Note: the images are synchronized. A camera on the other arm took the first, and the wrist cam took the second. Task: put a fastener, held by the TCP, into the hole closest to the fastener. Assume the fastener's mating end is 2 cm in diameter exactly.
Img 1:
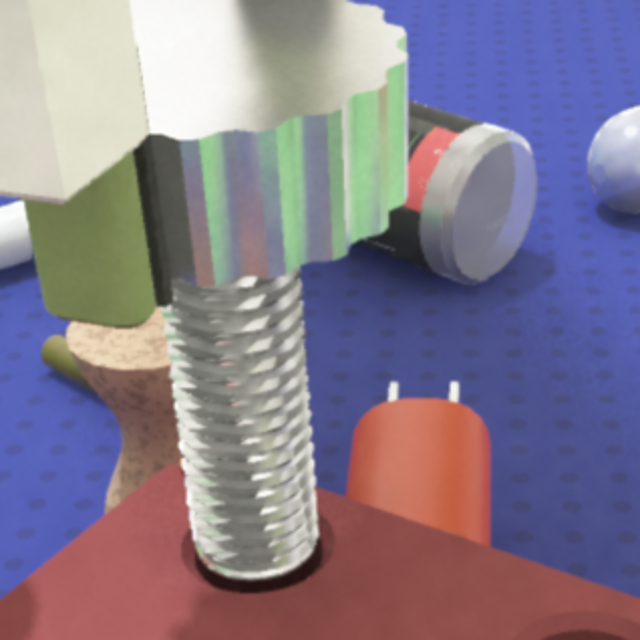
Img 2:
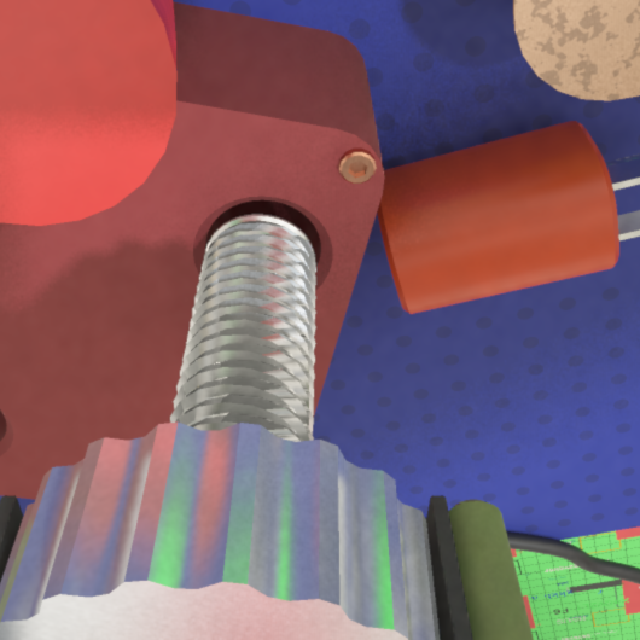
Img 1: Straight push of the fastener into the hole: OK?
Yes. It's lined up and straight, so push it straight in.
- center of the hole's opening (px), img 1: [257, 543]
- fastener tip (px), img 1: [256, 542]
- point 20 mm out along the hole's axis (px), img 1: [246, 436]
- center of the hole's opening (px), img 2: [263, 255]
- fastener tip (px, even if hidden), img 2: [260, 257]
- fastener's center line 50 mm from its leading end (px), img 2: [234, 497]
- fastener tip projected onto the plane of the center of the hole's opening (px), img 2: [260, 255]
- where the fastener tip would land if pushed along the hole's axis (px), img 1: [256, 545]
